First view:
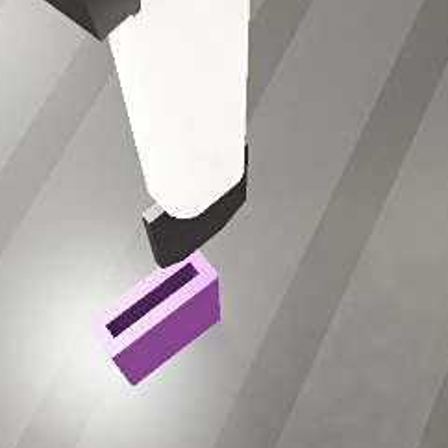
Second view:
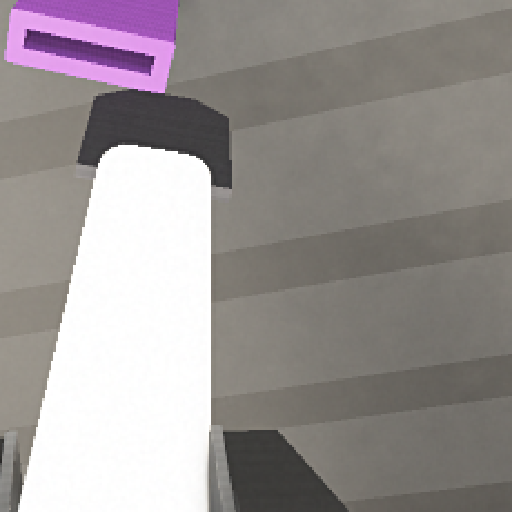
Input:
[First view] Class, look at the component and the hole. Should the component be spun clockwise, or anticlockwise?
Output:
clockwise

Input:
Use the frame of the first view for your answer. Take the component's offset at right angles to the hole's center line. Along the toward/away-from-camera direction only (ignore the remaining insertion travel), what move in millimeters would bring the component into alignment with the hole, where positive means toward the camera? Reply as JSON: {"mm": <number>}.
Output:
{"mm": 6.5}

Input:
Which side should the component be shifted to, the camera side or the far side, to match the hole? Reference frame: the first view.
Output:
The camera side, 6.5 mm.

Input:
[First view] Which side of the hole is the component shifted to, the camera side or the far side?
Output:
The far side, 6.5 mm.

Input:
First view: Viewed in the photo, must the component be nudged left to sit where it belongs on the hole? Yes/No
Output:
Yes

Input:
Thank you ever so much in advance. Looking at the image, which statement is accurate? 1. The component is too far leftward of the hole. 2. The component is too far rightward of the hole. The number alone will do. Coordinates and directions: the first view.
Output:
2
